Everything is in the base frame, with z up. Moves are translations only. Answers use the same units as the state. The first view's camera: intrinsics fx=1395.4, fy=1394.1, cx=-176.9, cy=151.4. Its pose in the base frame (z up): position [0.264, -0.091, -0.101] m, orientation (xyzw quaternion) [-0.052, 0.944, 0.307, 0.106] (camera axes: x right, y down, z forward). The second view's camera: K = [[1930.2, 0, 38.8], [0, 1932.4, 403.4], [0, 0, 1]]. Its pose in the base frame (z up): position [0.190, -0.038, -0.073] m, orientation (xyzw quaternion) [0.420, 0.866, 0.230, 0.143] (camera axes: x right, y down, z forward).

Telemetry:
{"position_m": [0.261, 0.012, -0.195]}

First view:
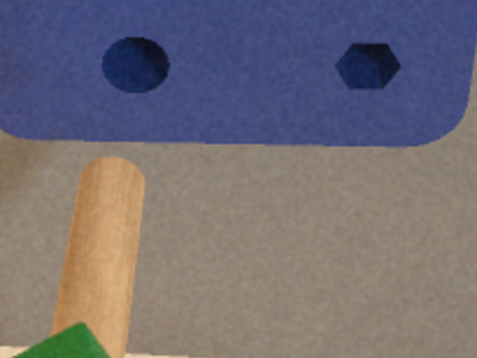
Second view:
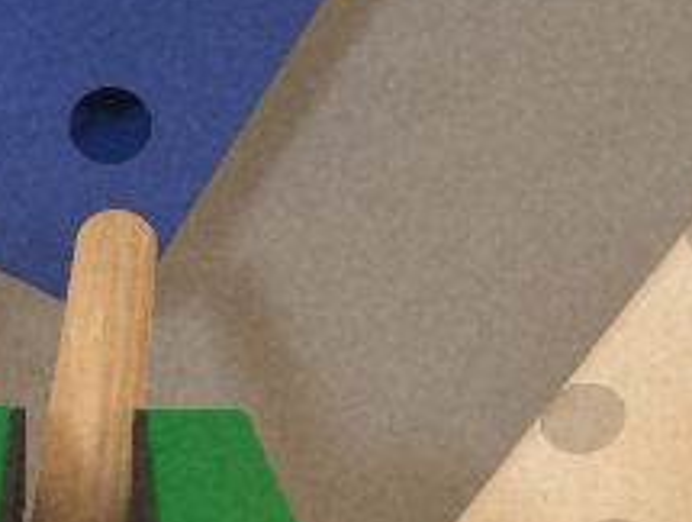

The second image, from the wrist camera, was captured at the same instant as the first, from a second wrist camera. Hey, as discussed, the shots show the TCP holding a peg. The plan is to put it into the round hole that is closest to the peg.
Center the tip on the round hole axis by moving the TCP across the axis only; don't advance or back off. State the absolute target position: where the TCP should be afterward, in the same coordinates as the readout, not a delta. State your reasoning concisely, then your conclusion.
Now at [0.261, 0.012, -0.195]
Move by [-0.001, -0.002, 0.000]
x: 0.261 - 0.001 = 0.260
y: 0.012 - 0.002 = 0.010
z: -0.195 + 0.000 = -0.195
Final answer: [0.260, 0.010, -0.195]
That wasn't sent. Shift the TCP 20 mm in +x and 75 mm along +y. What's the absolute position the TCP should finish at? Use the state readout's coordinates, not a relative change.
[0.281, 0.087, -0.195]
